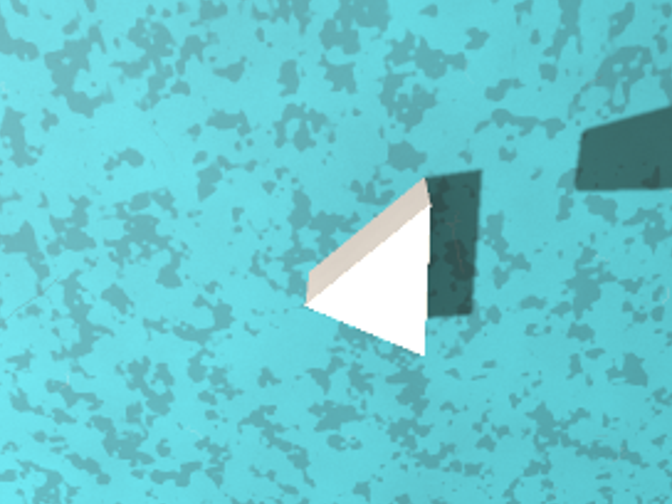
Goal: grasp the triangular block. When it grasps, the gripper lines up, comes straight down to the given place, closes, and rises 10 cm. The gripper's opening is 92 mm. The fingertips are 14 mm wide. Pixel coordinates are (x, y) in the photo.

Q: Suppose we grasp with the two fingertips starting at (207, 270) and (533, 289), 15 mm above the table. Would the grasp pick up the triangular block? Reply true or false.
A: true
